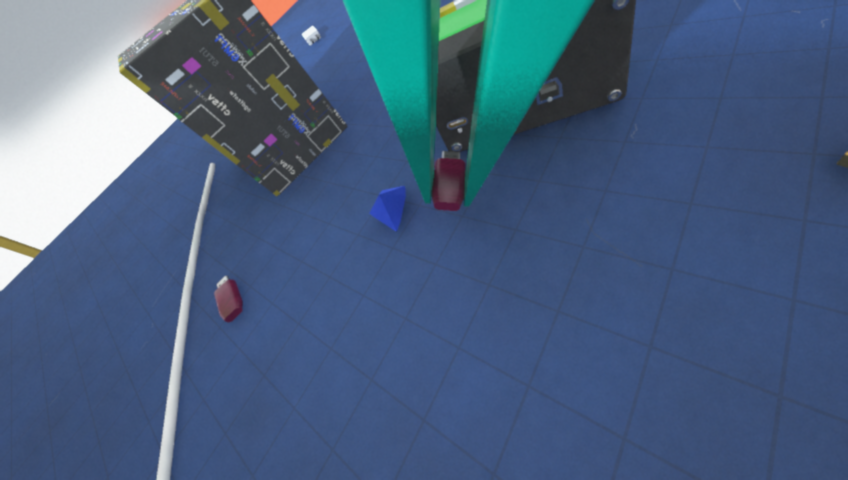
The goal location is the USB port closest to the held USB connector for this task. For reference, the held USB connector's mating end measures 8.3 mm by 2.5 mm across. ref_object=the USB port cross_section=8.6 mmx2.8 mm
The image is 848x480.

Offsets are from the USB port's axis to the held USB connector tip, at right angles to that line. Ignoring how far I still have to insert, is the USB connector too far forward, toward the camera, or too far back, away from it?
It's too far back.
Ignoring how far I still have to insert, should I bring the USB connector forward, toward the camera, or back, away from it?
I should bring it forward.
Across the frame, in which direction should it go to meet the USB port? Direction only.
right
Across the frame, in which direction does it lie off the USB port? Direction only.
left
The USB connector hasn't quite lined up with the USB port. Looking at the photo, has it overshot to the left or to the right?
It has overshot to the left.
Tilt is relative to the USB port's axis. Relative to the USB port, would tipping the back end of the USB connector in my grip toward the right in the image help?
Yes
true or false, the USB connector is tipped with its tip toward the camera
false
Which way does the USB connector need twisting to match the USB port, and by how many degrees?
Counterclockwise, 24°
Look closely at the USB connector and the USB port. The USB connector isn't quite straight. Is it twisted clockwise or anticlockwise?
clockwise
